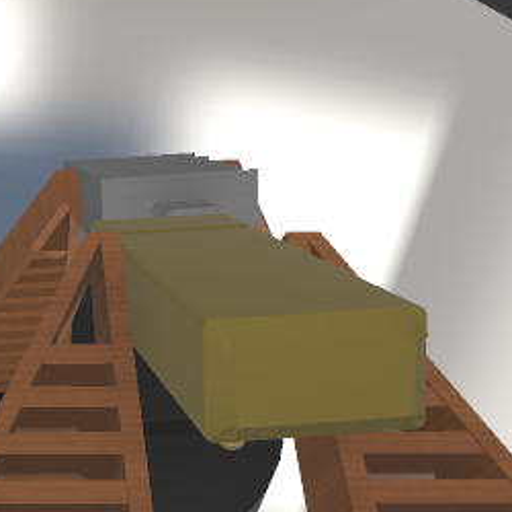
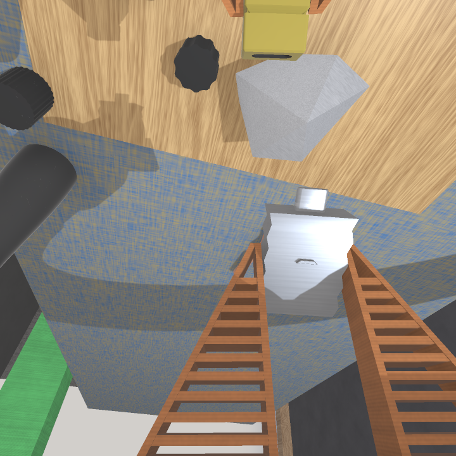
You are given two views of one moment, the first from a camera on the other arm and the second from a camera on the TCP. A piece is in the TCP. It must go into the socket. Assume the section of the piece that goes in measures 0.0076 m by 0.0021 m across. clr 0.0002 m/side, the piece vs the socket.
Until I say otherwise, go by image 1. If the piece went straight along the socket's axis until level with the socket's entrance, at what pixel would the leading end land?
(284, 262)

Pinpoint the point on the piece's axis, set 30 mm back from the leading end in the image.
(129, 186)

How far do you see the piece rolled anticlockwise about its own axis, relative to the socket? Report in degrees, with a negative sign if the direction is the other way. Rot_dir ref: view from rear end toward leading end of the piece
0

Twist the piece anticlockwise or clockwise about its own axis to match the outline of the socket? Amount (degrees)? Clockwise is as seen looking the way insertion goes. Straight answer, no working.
0°

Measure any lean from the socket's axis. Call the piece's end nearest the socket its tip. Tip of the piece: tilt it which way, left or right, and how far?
3° to the left

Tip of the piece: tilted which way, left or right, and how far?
3° to the right

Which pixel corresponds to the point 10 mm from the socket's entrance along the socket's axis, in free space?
(134, 235)

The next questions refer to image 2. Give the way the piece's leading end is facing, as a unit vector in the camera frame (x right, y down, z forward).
[0.08, -0.95, -0.32]

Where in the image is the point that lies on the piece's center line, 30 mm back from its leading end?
(294, 297)

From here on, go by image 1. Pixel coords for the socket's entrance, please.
(159, 254)

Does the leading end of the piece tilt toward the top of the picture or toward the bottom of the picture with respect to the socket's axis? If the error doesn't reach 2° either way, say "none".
none

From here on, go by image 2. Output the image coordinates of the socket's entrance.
(271, 56)

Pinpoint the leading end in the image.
(313, 188)

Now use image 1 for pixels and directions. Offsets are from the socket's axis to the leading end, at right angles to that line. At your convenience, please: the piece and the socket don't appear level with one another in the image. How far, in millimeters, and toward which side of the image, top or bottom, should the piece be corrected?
Toward the top, 0.9 mm

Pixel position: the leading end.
(195, 215)

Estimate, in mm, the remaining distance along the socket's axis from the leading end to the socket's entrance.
27.8 mm

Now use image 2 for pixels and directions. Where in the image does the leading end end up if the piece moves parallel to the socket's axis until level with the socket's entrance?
(329, 56)

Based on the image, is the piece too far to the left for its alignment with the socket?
No

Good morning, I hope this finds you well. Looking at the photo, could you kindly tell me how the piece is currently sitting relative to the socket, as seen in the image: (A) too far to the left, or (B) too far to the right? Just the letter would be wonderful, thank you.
B

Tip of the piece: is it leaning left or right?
Right.

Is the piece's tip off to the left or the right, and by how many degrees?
The right, 3°

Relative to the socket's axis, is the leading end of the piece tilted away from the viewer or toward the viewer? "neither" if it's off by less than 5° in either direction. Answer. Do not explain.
neither
